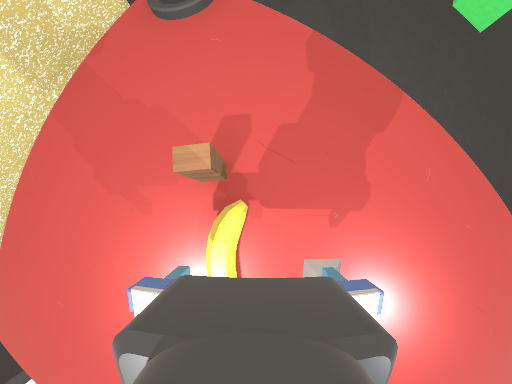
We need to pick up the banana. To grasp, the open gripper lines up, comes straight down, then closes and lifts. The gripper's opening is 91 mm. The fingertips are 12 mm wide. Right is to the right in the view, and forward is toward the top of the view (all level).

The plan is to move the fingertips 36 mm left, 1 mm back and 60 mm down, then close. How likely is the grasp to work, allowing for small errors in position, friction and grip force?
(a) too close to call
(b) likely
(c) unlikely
b

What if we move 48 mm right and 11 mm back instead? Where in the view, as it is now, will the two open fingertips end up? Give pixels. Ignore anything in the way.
(258, 291) and (379, 283)

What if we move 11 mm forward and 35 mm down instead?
(200, 249) and (311, 250)
